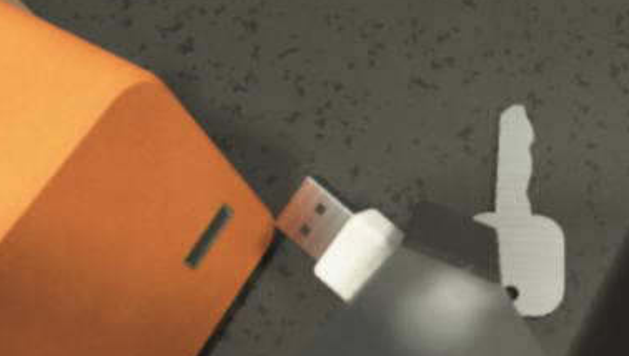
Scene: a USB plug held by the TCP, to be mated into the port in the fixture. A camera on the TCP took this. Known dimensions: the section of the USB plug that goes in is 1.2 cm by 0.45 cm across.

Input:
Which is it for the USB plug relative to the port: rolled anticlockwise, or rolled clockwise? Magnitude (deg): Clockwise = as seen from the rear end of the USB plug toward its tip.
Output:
33° anticlockwise
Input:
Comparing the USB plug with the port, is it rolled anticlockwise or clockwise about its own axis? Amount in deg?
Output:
33° anticlockwise
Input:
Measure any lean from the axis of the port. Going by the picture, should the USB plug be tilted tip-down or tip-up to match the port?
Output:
tip-down
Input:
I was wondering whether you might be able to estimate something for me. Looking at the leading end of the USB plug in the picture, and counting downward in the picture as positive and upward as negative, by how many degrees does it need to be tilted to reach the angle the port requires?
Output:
+13°
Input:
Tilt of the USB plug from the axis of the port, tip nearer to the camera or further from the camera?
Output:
nearer
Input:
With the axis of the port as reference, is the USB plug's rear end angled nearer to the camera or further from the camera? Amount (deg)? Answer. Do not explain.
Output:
7° further
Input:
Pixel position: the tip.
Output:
(296, 198)
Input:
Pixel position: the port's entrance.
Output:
(209, 236)
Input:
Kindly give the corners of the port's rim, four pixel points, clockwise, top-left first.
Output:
(223, 205), (231, 214), (195, 267), (185, 259)
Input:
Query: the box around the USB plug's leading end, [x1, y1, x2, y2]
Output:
[273, 173, 318, 224]
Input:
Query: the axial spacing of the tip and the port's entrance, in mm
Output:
11.7
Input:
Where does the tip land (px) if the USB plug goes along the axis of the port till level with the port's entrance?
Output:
(244, 172)
